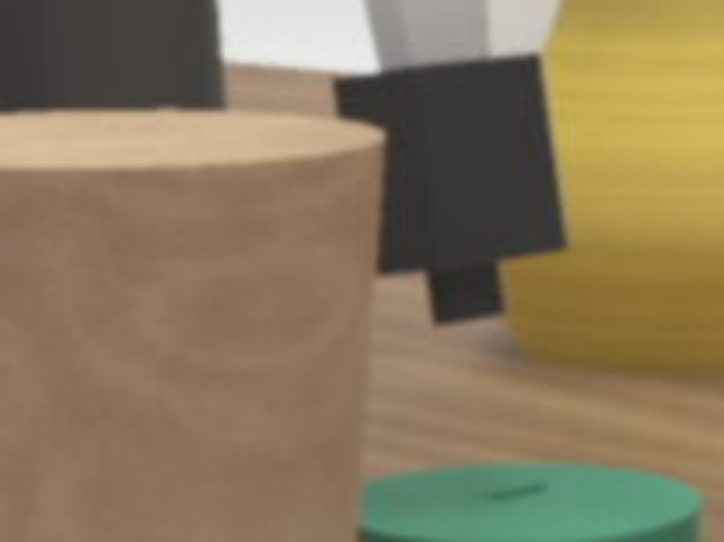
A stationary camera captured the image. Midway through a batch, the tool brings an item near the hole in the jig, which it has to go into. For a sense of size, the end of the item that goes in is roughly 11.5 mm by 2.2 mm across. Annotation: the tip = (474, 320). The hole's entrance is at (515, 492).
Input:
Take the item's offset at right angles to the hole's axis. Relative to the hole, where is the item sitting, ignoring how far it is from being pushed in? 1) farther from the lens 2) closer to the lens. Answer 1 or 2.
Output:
1

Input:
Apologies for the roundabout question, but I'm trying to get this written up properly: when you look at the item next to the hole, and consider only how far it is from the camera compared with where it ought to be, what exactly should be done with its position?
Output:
Move it closer to the camera
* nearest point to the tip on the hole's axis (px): (511, 327)

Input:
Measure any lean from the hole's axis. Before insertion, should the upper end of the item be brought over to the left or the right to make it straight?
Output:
right
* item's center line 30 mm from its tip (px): (437, 76)
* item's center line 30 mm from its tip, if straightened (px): (468, 75)

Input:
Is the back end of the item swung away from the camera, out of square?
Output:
Yes

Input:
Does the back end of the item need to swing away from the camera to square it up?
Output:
No
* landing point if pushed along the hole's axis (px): (477, 483)
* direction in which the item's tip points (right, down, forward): [0.13, 0.97, 0.21]

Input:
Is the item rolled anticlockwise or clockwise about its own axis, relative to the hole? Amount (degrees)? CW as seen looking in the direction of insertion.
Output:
clockwise, 5 degrees

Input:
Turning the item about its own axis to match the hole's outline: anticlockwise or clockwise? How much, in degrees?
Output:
anticlockwise, 5 degrees
